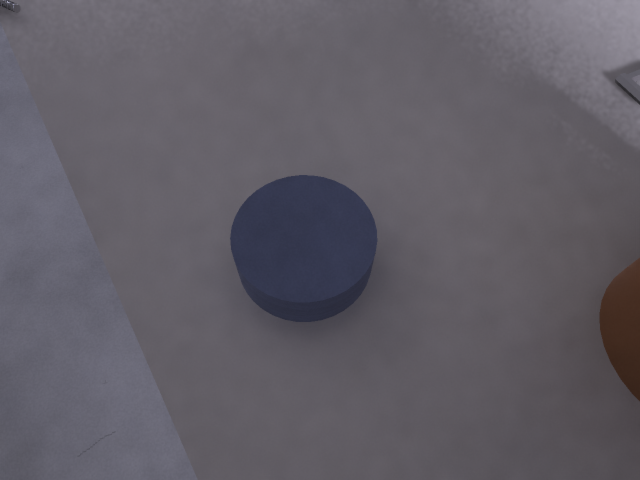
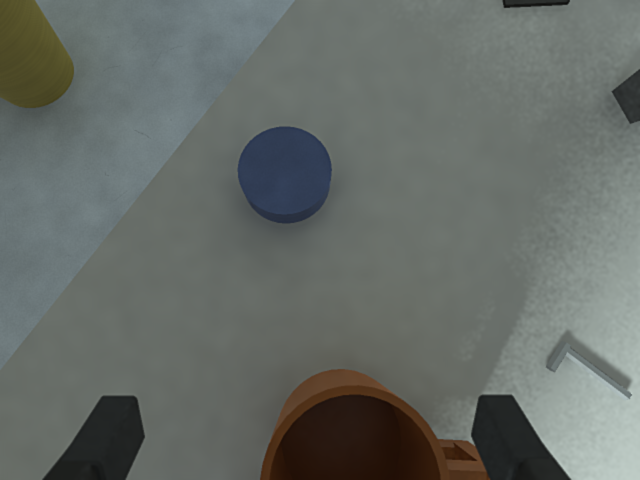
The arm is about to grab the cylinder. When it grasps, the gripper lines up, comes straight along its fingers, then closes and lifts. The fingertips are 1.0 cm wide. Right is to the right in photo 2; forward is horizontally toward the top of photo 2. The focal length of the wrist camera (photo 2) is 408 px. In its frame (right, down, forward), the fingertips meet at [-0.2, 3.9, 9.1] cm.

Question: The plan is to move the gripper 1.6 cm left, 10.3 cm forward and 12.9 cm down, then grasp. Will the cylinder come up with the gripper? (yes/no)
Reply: no
